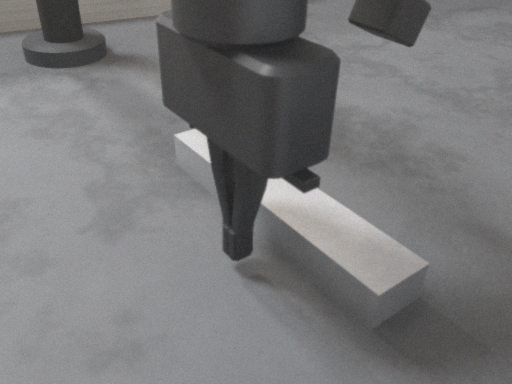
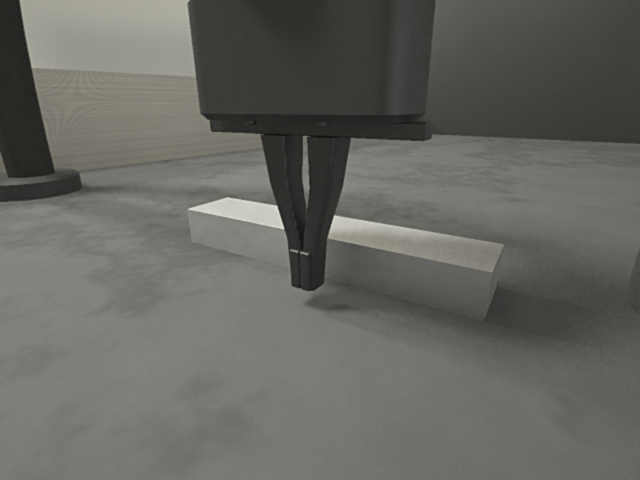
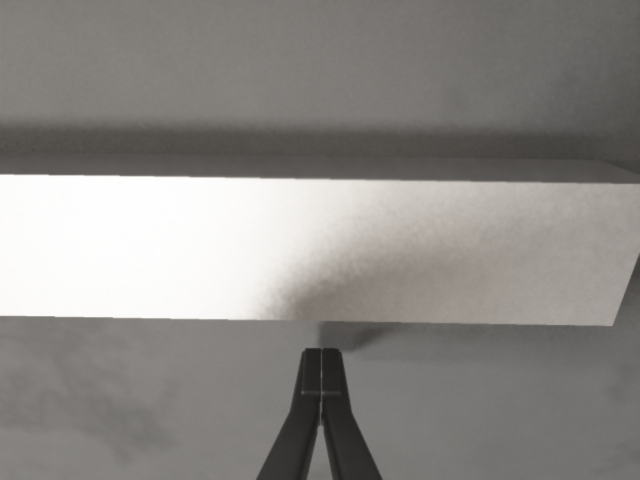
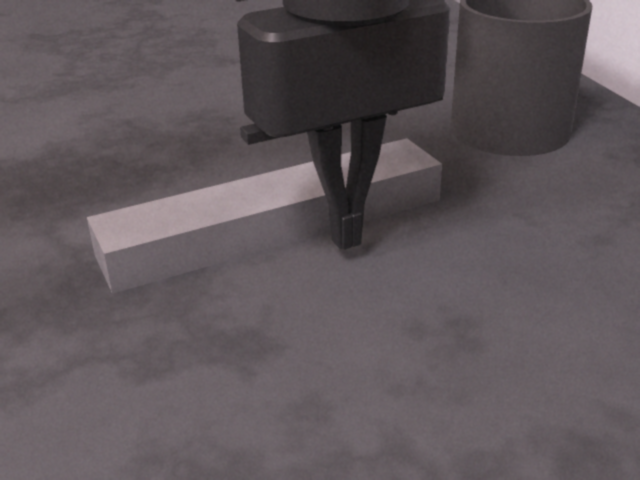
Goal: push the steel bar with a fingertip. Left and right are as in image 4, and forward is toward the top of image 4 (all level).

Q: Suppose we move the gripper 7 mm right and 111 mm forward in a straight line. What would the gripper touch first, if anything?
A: The steel bar
